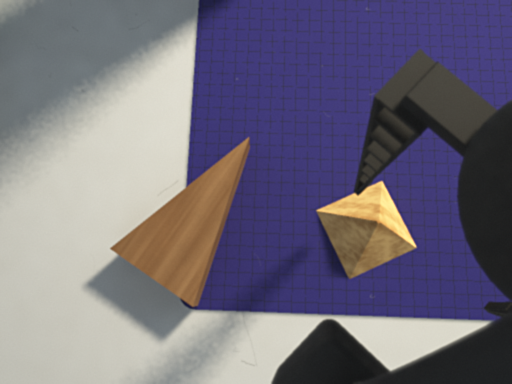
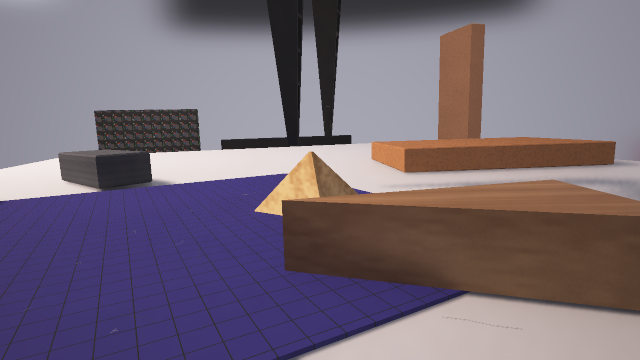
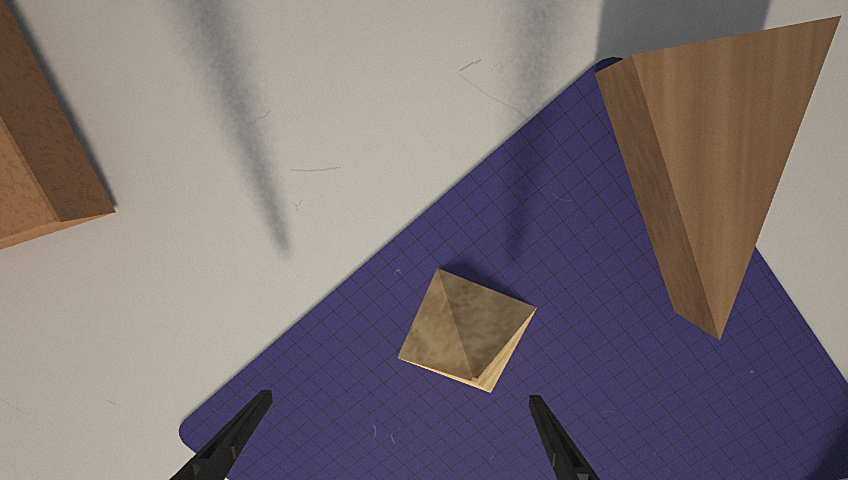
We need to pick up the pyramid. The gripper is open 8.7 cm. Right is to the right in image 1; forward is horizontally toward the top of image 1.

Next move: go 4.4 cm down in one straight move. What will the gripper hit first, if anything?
The pyramid
